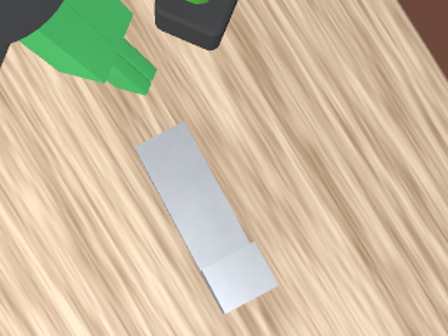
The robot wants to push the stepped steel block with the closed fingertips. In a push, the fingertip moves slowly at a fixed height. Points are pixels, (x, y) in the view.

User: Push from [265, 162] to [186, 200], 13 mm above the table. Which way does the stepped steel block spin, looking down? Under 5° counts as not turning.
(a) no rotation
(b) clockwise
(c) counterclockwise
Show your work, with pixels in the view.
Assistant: In the view, it goes mostly left.
The center of mass is at [215, 238].
The push's line passes above the center of mass.
Pushing left, above the center of mass, turns it counterclockwise.
Answer: c
